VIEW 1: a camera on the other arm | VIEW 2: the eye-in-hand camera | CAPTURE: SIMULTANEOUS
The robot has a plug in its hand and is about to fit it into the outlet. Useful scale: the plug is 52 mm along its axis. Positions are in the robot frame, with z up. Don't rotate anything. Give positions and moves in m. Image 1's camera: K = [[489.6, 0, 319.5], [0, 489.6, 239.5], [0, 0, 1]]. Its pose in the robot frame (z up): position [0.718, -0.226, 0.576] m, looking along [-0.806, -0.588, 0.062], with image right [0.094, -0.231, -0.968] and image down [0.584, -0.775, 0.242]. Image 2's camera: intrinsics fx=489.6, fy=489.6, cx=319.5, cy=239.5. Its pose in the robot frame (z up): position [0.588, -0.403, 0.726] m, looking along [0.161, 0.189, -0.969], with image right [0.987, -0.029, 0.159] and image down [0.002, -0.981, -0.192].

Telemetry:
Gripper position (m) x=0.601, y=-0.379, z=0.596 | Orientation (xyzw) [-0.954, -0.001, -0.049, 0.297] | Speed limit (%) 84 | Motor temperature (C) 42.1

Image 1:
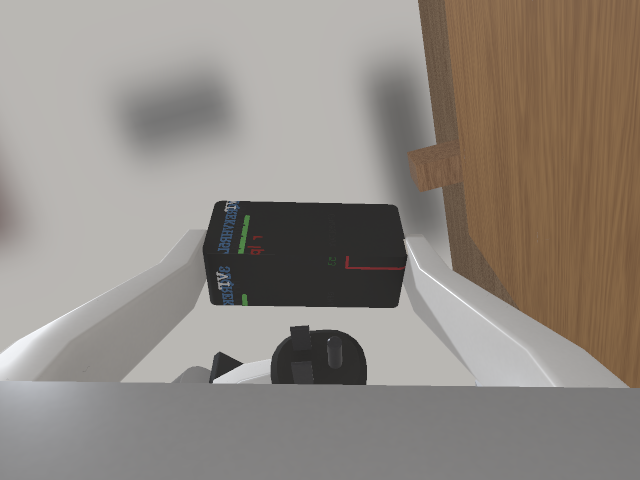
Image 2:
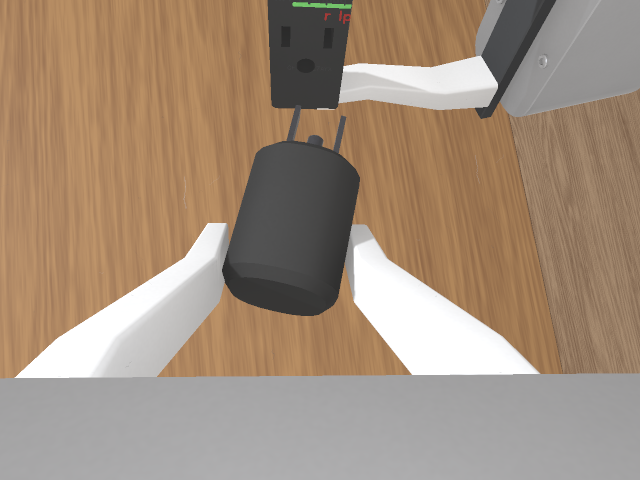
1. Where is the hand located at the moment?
x=0.601, y=-0.379, z=0.596

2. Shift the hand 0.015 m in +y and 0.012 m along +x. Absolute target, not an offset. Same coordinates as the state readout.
x=0.613, y=-0.364, z=0.596
